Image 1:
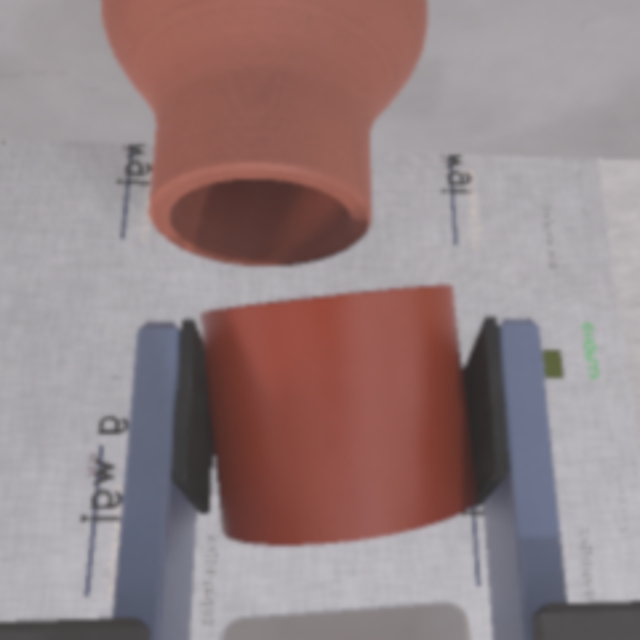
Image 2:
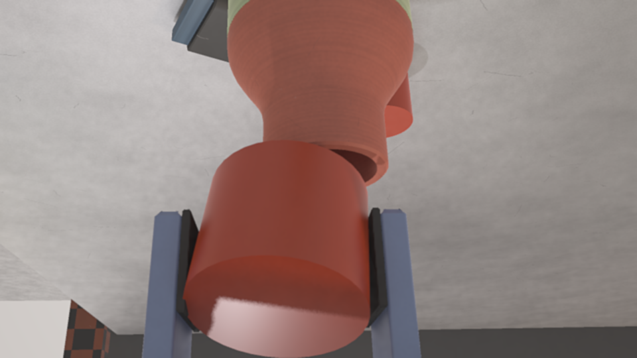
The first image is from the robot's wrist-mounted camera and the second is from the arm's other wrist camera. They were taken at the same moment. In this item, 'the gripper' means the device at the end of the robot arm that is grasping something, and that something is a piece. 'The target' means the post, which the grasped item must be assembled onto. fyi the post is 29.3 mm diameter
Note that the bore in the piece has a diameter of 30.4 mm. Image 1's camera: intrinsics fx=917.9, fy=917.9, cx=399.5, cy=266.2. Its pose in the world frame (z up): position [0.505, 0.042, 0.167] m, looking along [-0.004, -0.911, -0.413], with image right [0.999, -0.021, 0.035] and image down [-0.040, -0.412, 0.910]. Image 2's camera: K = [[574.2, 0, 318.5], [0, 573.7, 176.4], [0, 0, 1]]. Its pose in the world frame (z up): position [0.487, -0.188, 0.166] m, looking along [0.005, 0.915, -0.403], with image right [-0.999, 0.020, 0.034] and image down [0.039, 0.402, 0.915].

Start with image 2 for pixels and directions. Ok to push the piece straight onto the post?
No. Tilt the piece's rear end 5° to the right and 21° further from the camera, pivoting on its leading end. Shift the piece 8.3 mm to the right and 5.9 mm further from the camera. Then guide it straight on.
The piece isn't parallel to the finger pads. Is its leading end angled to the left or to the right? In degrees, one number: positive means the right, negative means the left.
6
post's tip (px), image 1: (262, 223)
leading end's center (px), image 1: (327, 298)
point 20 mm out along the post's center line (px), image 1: (257, 367)
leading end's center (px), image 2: (289, 197)
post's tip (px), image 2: (325, 172)
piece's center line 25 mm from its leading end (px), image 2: (278, 296)
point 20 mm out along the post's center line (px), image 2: (329, 255)
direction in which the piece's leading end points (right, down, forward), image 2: [0.05, -0.71, 0.71]
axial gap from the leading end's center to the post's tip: 8.6 mm
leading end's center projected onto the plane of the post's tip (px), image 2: (289, 162)
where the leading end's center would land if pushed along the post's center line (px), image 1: (327, 241)
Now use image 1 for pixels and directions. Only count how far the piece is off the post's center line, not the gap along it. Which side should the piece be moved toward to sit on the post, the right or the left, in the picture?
left
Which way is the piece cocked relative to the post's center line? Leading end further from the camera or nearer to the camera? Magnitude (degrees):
nearer, 21°
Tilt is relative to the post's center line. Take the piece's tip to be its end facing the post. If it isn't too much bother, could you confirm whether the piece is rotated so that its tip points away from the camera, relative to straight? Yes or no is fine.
No
